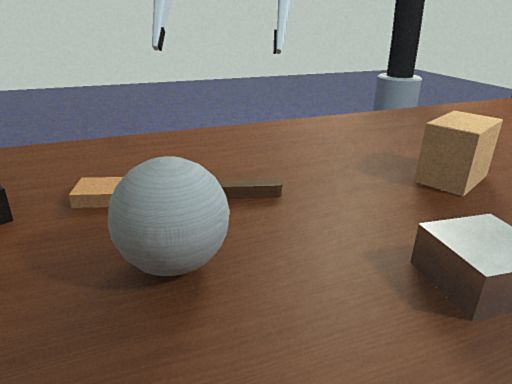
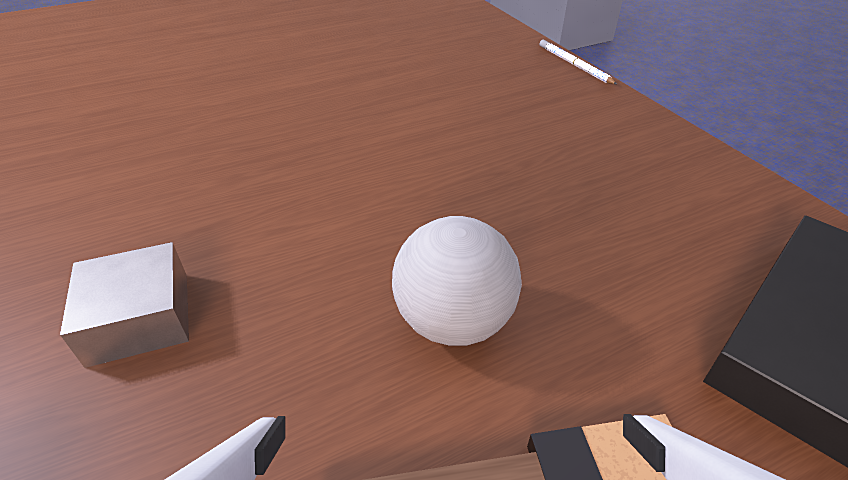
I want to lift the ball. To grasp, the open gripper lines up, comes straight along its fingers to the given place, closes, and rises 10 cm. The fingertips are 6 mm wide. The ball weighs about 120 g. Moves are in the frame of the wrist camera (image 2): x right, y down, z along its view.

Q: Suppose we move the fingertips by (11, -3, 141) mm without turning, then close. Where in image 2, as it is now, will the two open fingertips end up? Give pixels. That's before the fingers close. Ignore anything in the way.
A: (372, 330) and (545, 330)

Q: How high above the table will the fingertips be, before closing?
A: 27 mm

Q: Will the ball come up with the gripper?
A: No.
